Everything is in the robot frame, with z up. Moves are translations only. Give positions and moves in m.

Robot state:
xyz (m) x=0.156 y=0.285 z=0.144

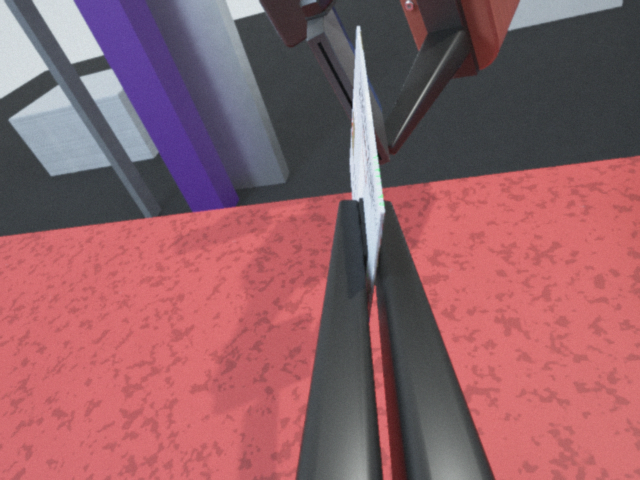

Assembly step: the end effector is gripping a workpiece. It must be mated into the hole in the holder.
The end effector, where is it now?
x=0.156 y=0.285 z=0.144
